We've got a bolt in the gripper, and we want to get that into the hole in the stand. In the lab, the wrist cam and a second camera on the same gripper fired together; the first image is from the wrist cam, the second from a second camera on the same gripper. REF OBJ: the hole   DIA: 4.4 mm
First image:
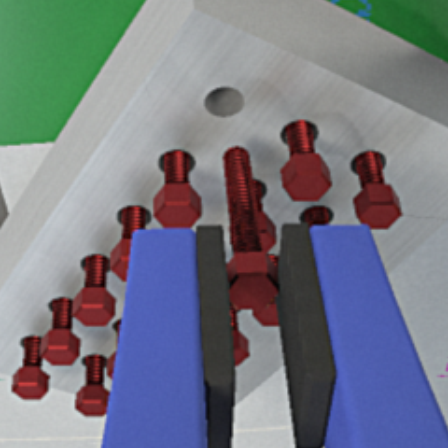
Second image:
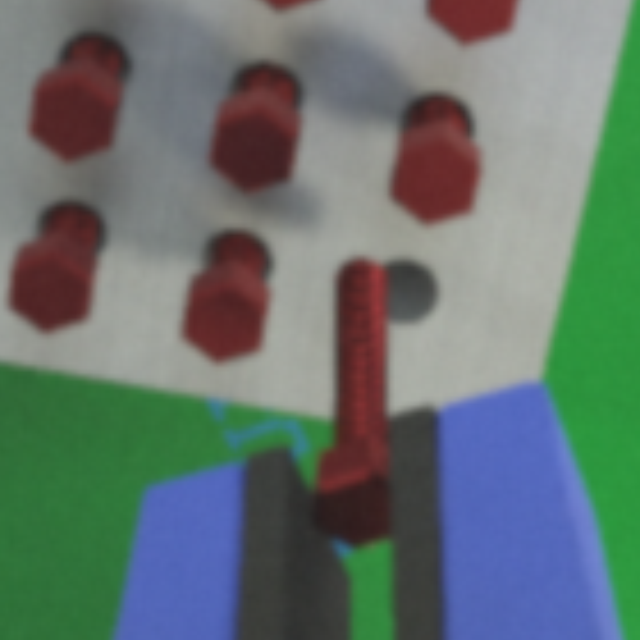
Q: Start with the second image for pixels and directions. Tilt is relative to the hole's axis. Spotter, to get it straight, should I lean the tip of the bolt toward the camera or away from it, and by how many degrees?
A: Away from the camera, 8°
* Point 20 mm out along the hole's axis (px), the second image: (392, 461)
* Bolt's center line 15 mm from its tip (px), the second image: (360, 440)
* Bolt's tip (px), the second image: (360, 276)
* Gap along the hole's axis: 4.6 mm
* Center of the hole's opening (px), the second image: (402, 292)
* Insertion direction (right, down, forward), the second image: [0.07, -0.54, 0.84]
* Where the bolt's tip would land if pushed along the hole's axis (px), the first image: (233, 127)
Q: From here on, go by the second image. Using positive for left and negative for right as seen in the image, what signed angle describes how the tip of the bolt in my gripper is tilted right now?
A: 3°
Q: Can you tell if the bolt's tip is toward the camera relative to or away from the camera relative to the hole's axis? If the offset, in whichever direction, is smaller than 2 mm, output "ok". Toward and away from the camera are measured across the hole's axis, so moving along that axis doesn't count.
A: Toward
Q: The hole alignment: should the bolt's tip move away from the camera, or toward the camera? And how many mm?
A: 2.9 mm away
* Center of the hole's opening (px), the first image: (224, 102)
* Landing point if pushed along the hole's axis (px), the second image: (363, 243)
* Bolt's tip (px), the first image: (236, 156)
